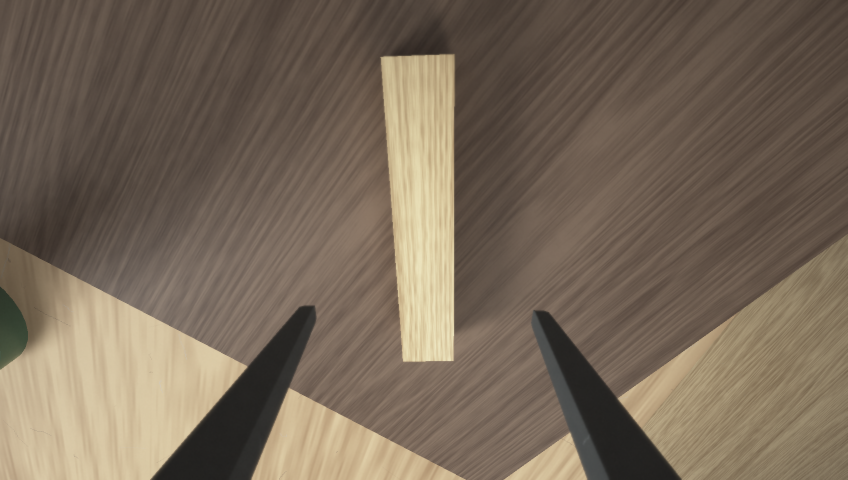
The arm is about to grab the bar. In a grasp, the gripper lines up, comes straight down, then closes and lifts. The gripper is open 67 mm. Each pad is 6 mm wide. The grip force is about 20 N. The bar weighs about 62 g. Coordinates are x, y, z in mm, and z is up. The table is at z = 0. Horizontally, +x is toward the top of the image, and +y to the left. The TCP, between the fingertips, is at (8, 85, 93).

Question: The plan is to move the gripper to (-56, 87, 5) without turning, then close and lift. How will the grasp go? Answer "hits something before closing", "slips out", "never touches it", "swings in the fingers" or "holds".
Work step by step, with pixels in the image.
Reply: Open fingertips: (365, 310) and (478, 312)
Their height above the table: 5 mm
Way in: clear.
The fingers overlap it by 18 mm from their tips.
Width at the pads: 28 mm
Once gripped, the pads press on it head-on.
Weight: about 62 g
Center of mass: (424, 227), 57 mm horizontally from the middle of where it's gripped
The pads can hold that.
Answer: holds

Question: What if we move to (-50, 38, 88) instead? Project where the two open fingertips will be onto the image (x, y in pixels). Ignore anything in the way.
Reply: (459, 426) and (633, 430)

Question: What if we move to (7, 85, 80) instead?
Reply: (325, 291) and (522, 295)

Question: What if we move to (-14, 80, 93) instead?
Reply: (339, 365) and (540, 369)

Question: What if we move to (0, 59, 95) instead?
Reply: (400, 335) and (614, 340)

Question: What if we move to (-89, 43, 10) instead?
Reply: (439, 359) and (548, 362)

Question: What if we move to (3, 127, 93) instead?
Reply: (184, 323) and (396, 327)
